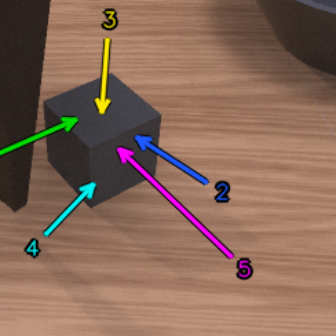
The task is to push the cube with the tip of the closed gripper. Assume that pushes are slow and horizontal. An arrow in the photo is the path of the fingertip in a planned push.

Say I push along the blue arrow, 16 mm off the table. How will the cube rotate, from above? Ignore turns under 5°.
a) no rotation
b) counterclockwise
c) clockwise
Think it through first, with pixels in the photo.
The push goes from (205, 181) to (137, 137).
In the photo, it goes mostly left.
The center of mass is at (101, 139). Projected to the push's height, it's at (101, 133).
The push's line passes above the center of mass.
Pushing left, above the center of mass, turns it counterclockwise.
Answer: b
